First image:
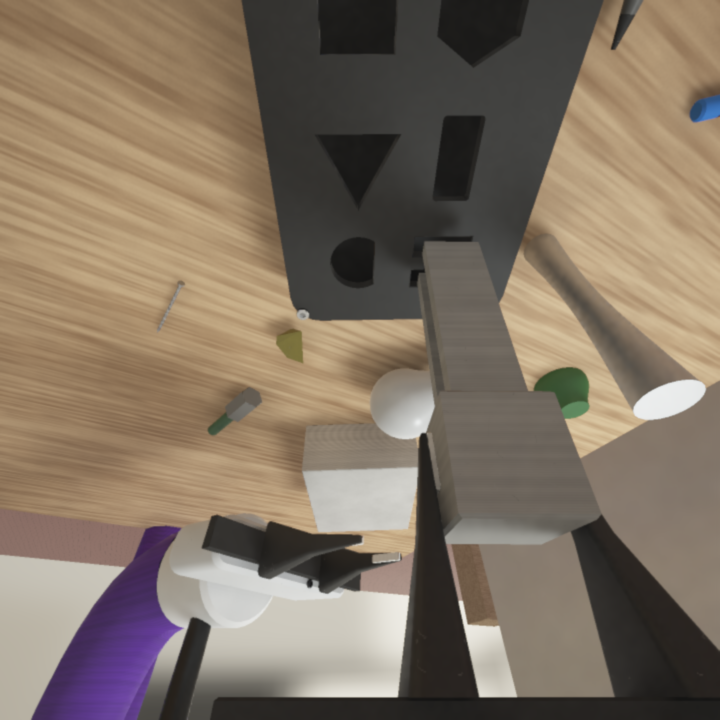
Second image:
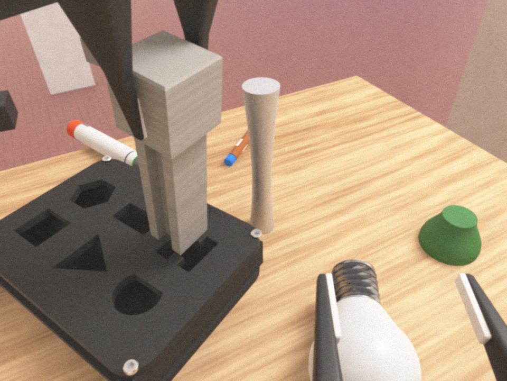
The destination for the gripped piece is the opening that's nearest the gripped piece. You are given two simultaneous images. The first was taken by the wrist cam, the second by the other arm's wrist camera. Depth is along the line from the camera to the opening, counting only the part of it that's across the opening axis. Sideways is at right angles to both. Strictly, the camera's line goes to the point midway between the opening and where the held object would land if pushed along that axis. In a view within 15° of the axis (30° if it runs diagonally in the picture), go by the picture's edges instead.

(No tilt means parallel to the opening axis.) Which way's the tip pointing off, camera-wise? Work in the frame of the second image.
Away from the camera.
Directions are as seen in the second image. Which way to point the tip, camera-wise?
Toward the camera.
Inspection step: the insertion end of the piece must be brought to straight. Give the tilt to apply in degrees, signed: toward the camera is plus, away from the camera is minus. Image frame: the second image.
8°
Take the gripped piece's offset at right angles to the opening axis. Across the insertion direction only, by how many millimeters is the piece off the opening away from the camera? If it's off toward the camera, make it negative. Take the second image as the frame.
+4.2 mm
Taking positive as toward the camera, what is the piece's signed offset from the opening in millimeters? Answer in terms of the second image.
-4.2 mm
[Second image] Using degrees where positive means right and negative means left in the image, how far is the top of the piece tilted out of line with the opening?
4°
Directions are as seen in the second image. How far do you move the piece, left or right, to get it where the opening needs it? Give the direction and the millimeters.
2.8 mm right
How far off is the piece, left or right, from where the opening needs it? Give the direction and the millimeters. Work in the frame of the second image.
2.8 mm left
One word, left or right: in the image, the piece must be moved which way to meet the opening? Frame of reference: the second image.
right
